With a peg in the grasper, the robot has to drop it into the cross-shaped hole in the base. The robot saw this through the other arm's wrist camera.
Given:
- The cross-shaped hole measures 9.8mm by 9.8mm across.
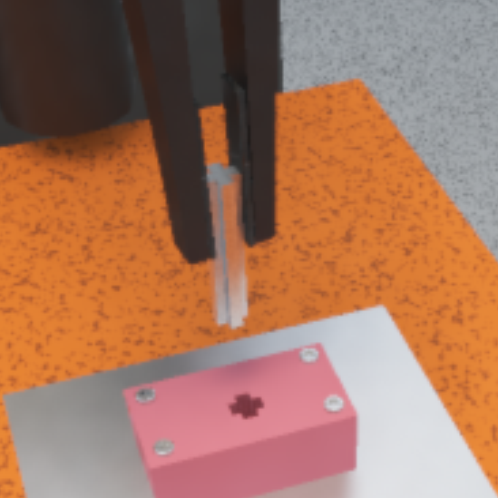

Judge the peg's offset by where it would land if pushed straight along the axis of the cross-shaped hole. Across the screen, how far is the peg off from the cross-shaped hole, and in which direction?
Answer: 1.9 mm to the left

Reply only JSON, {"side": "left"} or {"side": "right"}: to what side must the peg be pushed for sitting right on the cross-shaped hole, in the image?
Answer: {"side": "right"}

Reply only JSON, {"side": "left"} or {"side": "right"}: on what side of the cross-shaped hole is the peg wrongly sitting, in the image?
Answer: {"side": "left"}

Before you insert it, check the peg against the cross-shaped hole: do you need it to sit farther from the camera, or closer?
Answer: Closer

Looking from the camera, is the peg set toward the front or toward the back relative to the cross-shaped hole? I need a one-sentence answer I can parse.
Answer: It is set toward the back.
